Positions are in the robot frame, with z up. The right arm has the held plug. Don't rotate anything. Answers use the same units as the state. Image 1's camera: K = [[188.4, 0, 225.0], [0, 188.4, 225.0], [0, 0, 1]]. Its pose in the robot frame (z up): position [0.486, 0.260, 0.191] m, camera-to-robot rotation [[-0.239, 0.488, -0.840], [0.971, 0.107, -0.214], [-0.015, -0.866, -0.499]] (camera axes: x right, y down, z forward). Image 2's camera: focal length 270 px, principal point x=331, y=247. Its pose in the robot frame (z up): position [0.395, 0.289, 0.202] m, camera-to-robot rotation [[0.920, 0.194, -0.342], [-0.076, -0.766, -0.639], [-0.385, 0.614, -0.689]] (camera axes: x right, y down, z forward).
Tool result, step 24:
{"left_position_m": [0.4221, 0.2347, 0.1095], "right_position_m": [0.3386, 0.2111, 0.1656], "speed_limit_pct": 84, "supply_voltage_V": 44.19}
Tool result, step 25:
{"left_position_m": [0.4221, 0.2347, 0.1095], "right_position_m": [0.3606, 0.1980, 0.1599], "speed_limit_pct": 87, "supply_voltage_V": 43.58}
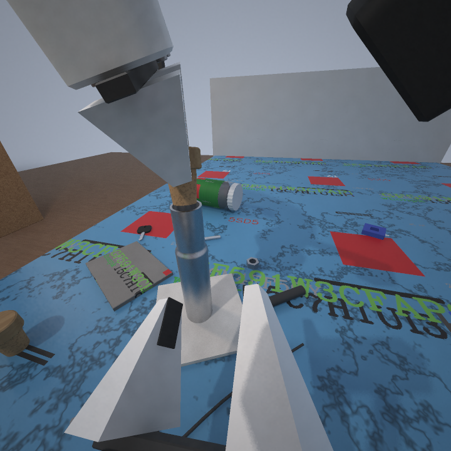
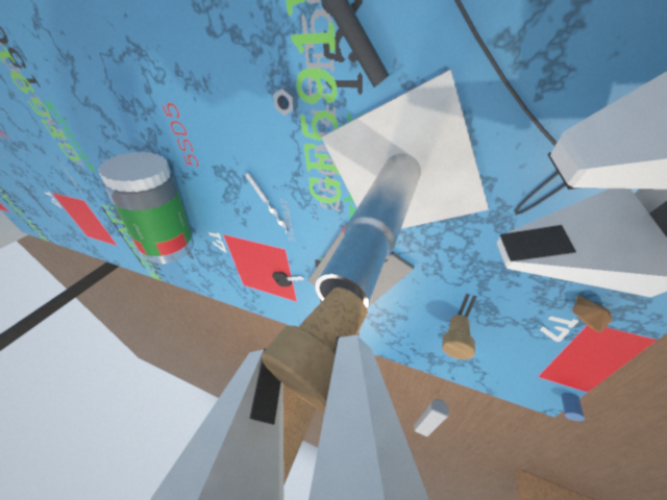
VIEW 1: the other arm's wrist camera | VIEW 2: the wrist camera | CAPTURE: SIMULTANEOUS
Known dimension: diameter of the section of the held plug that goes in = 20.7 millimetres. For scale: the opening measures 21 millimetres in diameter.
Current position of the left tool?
[0.4221, 0.2347, 0.1095]
